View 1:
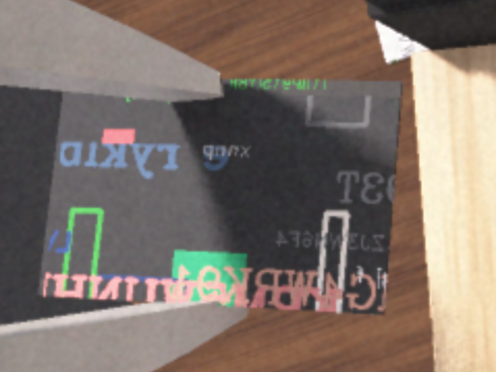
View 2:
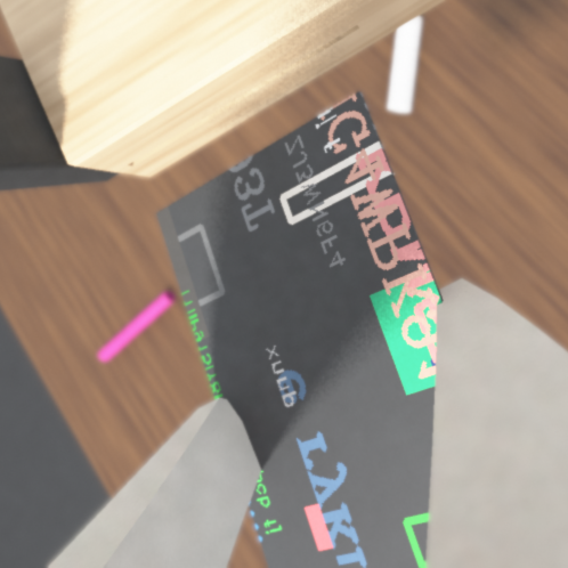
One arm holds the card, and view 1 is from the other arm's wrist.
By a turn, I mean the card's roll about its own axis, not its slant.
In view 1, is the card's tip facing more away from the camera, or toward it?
toward
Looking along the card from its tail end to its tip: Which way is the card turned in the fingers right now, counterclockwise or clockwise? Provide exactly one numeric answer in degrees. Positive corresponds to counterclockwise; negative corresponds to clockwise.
13
